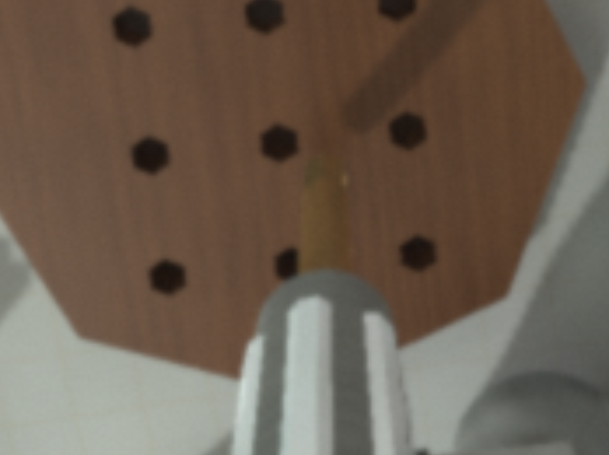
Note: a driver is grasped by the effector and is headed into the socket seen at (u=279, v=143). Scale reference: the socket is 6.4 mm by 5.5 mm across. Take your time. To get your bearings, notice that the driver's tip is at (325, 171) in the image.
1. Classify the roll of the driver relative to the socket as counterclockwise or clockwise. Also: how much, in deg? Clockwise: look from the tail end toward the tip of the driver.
0 deg
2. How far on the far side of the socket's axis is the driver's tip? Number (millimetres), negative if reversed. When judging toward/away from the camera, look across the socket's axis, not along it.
+2
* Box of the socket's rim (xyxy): [259, 124, 298, 162]
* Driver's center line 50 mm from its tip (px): (326, 354)
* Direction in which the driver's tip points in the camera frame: [-0.02, -0.22, 0.98]
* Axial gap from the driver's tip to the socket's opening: 6 mm
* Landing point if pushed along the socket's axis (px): (324, 156)
